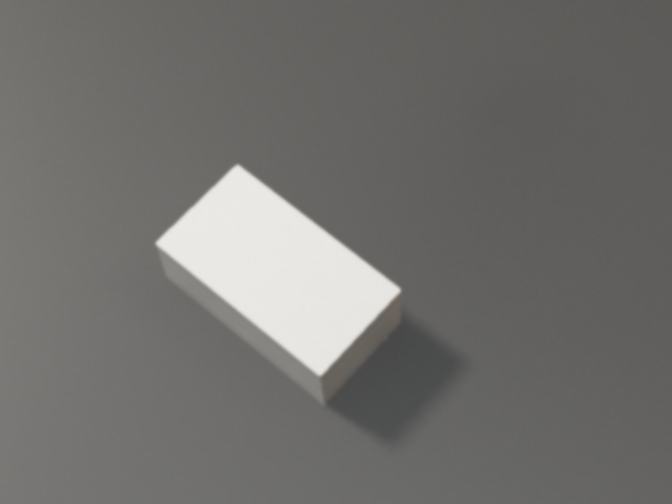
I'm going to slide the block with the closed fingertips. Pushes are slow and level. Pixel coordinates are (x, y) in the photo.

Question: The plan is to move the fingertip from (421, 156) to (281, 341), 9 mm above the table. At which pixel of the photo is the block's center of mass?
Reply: (279, 282)

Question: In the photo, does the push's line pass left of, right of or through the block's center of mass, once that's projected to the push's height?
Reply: Right of it

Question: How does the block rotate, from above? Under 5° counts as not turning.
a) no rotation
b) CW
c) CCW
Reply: b
